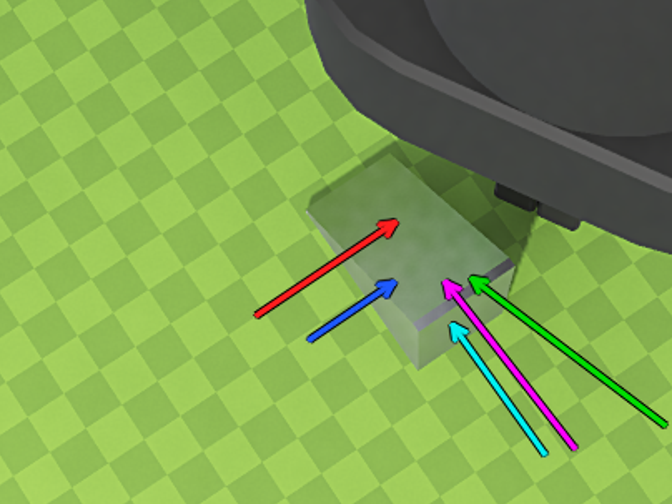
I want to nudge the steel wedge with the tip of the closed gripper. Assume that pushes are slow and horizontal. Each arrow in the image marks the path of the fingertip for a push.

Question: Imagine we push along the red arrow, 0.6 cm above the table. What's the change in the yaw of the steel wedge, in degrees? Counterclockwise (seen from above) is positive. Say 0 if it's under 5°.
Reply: -47
